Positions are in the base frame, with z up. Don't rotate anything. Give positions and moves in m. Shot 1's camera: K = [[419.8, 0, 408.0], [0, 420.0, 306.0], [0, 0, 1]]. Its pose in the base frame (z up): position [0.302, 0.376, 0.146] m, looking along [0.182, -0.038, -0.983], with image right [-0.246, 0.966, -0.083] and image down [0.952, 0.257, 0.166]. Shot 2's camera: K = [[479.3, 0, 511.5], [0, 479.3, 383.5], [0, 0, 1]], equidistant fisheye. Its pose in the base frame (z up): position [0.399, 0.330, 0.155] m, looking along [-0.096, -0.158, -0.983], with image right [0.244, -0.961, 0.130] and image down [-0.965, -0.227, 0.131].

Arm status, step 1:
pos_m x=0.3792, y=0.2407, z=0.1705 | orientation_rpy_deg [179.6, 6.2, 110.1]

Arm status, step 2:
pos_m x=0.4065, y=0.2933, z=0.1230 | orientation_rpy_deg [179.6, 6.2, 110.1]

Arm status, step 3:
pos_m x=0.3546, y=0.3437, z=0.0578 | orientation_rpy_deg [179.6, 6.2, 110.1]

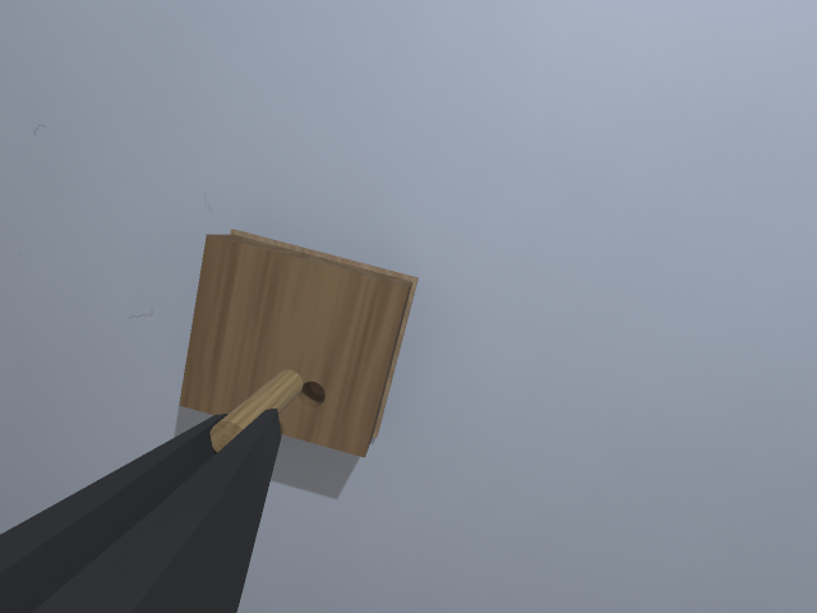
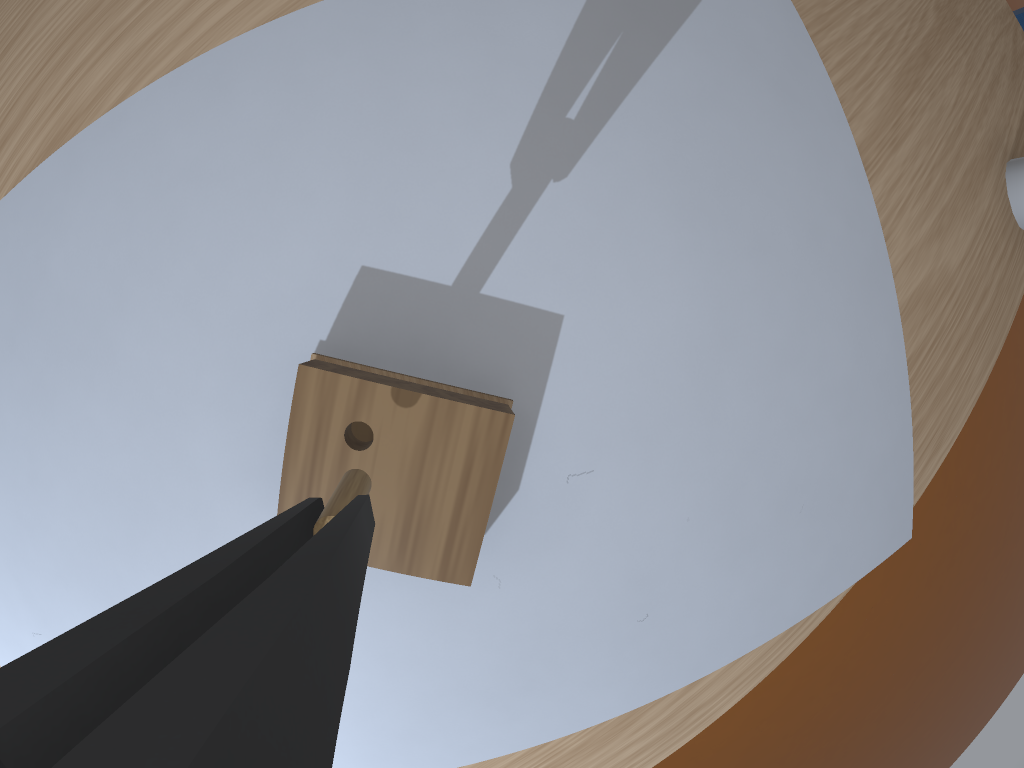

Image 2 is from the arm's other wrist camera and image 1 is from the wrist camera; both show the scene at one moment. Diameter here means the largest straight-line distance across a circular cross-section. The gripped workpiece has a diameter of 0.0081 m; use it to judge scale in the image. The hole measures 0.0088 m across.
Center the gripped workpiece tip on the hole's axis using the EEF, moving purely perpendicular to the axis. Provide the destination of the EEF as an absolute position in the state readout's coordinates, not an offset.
x=0.3632, y=0.3474, z=0.0578
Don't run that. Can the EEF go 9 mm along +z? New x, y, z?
x=0.3546, y=0.3437, z=0.0668
